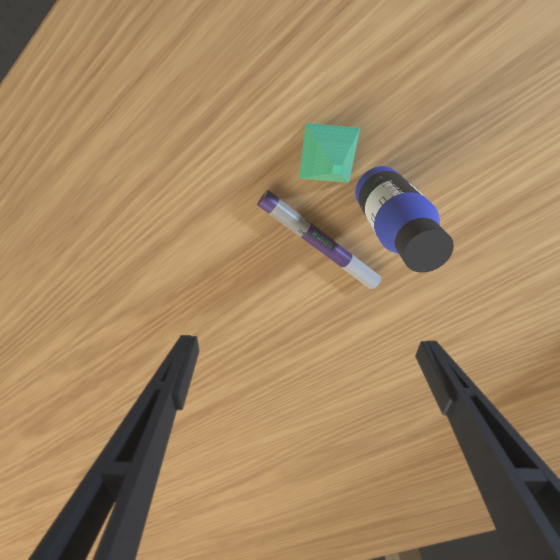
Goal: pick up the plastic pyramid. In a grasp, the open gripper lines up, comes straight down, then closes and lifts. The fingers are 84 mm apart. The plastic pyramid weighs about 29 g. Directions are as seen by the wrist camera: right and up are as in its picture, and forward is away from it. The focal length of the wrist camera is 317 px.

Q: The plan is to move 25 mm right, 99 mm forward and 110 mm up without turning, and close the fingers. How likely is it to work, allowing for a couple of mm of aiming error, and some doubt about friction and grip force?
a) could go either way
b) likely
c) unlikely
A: a
